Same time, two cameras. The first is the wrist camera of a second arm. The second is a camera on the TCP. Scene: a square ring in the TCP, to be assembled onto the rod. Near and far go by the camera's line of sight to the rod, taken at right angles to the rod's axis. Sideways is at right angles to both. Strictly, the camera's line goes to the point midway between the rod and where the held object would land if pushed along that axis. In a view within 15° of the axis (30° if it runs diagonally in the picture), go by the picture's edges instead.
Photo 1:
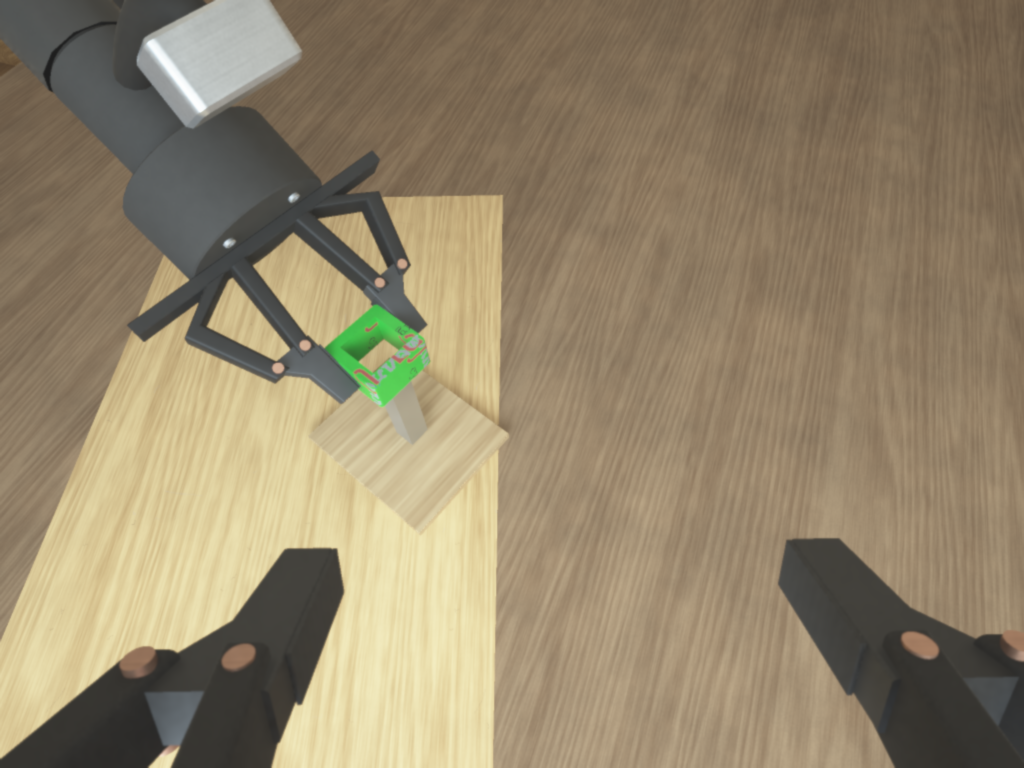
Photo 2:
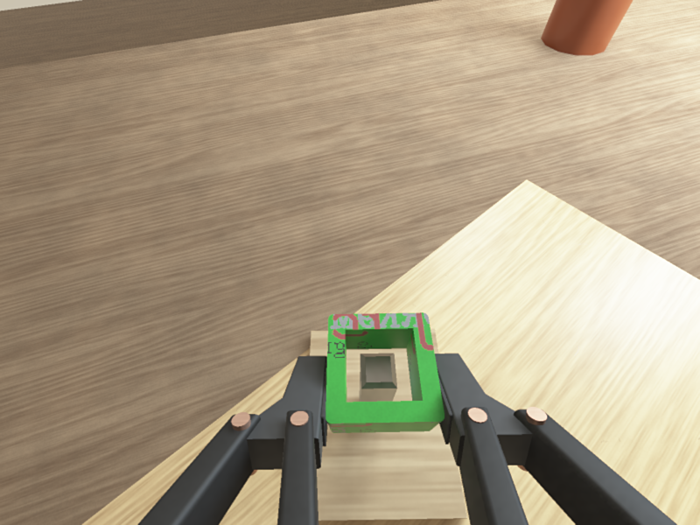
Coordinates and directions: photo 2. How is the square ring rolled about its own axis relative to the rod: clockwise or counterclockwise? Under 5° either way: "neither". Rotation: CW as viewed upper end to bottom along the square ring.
neither

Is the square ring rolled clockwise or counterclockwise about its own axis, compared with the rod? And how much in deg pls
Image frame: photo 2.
0°

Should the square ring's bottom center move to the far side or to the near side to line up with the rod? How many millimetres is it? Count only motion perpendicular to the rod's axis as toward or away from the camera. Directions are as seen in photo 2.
Far side, 4 mm
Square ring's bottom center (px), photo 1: (383, 365)
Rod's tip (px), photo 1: (388, 370)
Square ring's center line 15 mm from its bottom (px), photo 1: (376, 348)
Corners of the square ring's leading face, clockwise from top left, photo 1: (334, 370), (384, 326), (431, 361), (382, 408)
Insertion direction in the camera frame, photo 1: [0.02, 0.51, 0.86]
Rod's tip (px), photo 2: (378, 368)
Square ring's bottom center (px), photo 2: (378, 379)
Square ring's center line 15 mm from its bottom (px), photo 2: (380, 366)
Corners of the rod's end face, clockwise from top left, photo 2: (365, 356), (390, 356), (392, 381), (366, 382)
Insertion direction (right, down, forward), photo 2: [0.02, 0.57, 0.82]
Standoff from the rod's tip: 0 mm
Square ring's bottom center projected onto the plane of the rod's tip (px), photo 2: (378, 379)
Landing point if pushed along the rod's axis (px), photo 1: (383, 366)

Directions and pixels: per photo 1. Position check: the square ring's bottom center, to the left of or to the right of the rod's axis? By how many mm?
Left, 1 mm
